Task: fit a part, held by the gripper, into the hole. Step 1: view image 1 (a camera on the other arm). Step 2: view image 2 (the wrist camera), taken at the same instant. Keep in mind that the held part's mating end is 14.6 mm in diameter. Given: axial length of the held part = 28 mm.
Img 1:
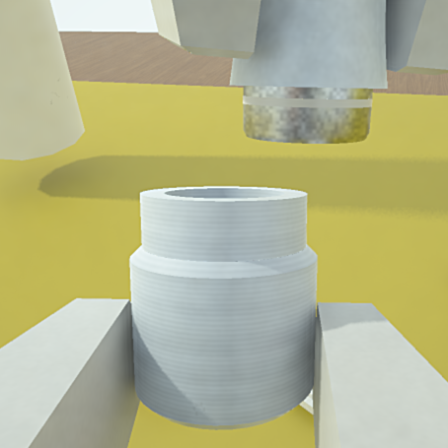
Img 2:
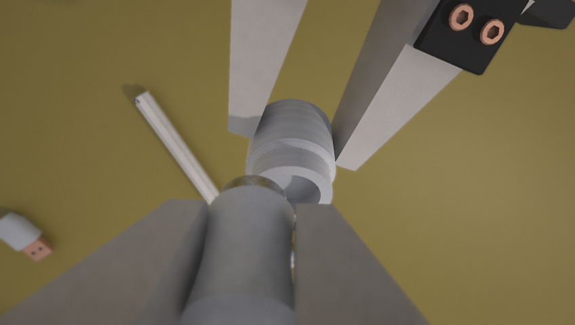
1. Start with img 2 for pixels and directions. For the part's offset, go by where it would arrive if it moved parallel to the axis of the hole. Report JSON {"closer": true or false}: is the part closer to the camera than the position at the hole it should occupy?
{"closer": true}
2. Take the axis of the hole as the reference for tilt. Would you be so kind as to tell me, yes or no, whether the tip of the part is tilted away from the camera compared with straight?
Yes
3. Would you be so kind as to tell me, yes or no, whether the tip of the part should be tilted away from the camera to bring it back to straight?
No
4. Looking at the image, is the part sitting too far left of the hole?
Yes
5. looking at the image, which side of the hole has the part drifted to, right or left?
left
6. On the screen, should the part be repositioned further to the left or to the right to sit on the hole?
It should be repositioned further to the right.
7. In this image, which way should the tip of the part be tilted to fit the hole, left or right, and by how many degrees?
Right, 2 degrees
